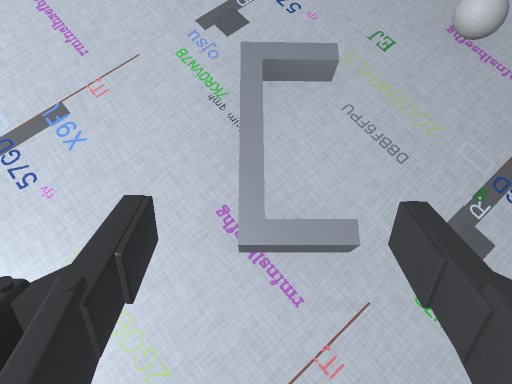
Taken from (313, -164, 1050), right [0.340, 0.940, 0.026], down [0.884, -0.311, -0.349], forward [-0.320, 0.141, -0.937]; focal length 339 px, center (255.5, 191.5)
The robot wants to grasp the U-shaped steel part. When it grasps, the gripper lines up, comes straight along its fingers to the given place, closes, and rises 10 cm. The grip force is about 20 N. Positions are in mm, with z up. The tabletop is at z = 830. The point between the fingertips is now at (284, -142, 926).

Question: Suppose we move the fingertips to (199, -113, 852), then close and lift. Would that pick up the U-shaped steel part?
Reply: Yes
